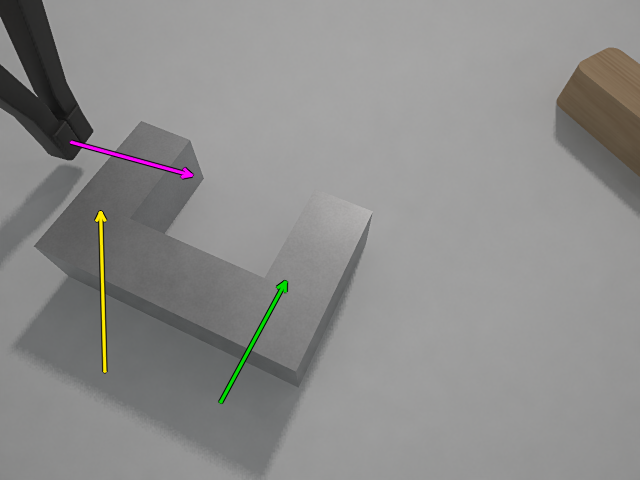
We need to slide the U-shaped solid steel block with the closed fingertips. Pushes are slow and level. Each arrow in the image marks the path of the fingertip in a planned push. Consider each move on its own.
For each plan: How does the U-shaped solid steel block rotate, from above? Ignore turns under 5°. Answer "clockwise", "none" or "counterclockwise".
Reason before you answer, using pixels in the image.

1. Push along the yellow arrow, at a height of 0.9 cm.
Center of mass: [206, 258]
Path: [104, 371] to [100, 212]
Looking along the push, its line passes 3.9 cm left of the center of mass.
Pushing on the left turns it clockwise.
Answer: clockwise

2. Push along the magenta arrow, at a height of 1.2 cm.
Center of mass: [206, 258]
Path: [71, 142] to [191, 175]
Looking along the push, its line passes 3.4 cm left of the center of mass.
Pushing on the left turns it clockwise.
Answer: clockwise
